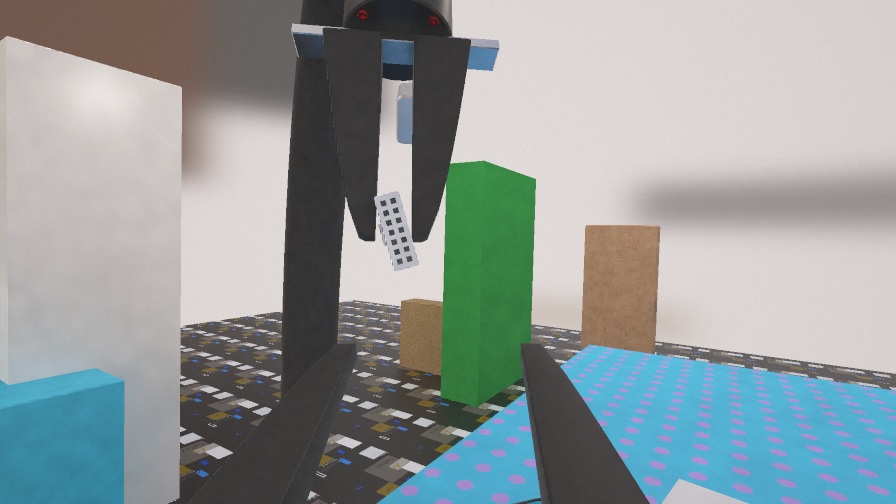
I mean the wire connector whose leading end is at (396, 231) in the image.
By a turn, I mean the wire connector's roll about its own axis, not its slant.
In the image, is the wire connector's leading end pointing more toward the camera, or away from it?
toward

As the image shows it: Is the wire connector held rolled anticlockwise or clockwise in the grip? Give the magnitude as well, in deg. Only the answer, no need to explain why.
anticlockwise, 17°
